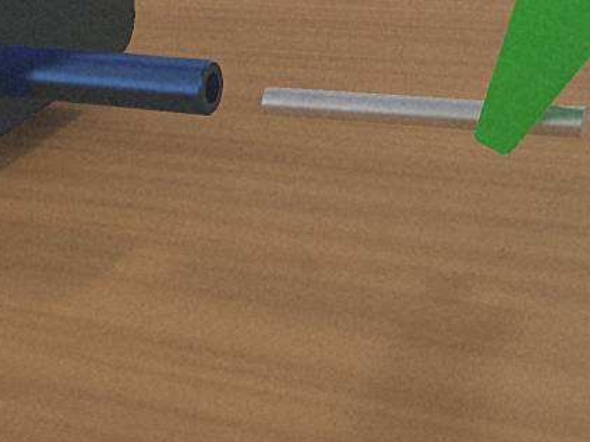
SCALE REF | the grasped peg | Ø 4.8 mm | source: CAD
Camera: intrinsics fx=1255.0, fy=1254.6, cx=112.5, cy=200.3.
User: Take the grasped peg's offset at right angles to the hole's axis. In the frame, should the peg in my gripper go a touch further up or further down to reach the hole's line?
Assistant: up

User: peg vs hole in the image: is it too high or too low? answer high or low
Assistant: low

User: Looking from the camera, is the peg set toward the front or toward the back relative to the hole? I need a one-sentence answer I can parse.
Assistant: It is set toward the back.

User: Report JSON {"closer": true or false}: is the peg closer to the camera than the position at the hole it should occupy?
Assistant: {"closer": false}

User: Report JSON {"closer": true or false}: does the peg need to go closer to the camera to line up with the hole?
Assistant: {"closer": true}
